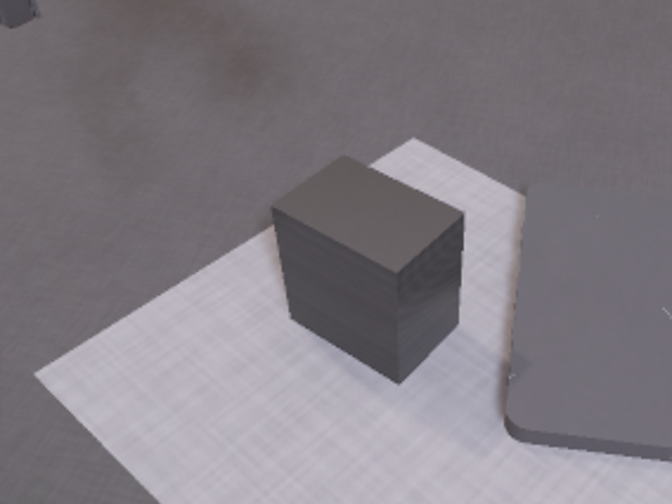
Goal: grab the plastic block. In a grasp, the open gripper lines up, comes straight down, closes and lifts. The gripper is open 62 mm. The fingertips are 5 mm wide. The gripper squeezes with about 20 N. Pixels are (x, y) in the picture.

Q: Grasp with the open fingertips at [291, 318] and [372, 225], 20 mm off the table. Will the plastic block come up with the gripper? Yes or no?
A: Yes
